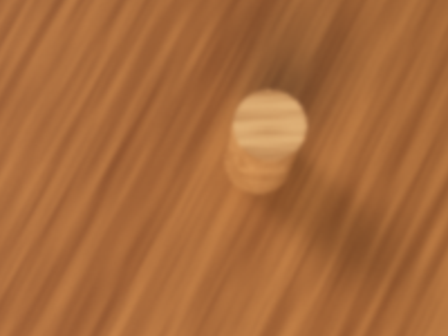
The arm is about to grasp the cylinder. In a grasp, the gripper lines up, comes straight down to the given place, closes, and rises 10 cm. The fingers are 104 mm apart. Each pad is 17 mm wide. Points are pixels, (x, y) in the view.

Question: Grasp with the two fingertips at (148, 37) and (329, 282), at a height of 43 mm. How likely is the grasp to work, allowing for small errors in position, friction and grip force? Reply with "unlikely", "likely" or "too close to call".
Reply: too close to call
